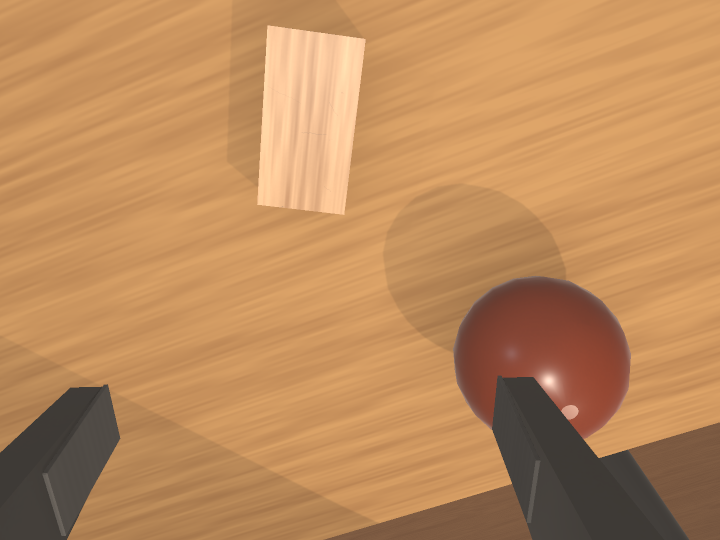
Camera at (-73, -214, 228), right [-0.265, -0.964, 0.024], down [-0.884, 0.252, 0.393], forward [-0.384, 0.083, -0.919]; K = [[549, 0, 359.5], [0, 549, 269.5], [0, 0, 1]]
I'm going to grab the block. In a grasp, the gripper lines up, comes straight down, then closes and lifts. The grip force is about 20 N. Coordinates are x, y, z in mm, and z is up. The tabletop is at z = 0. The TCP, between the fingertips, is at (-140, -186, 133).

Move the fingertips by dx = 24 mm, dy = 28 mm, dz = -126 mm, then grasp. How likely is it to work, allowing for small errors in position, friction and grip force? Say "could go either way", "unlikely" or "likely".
unlikely

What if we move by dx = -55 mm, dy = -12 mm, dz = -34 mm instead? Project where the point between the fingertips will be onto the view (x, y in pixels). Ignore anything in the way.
(406, 470)

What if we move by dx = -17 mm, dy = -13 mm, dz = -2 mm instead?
(383, 451)

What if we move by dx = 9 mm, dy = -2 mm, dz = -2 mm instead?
(300, 363)

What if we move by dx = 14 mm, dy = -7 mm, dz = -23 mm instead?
(322, 295)

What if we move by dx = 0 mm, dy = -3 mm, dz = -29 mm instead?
(323, 334)

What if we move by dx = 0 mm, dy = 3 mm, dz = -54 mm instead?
(308, 297)

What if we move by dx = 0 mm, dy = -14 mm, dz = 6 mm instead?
(372, 410)
